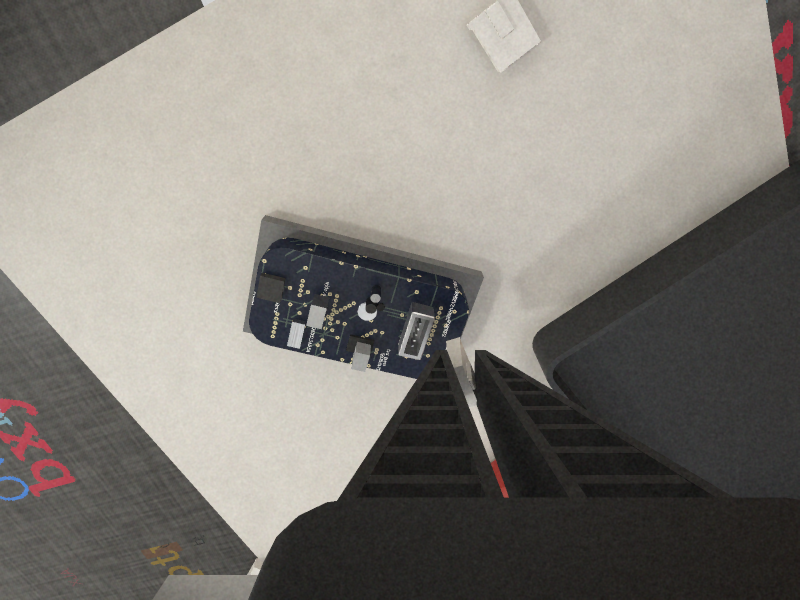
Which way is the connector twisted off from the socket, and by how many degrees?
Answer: Counterclockwise, 37°
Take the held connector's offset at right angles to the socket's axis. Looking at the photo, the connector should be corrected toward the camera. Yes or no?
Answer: Yes
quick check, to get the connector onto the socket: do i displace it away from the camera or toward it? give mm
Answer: toward the camera, 6.0 mm
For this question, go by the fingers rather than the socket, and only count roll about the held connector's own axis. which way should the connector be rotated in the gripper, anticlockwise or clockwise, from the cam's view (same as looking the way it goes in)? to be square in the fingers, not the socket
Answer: clockwise
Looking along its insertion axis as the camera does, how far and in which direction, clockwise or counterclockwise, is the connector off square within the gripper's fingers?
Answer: It's 22° counterclockwise off square in the fingers.
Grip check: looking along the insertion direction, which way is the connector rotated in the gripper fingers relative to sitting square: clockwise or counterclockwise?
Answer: Counterclockwise
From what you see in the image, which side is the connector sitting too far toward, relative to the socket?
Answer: The right
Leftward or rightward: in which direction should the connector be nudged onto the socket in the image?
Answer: Leftward
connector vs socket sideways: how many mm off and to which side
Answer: 14.7 mm, right
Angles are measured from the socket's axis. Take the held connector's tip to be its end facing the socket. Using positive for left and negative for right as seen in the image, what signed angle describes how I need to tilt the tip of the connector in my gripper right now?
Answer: 4°
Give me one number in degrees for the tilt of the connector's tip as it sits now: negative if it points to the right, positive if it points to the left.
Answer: -4°
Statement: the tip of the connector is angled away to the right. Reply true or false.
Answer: true
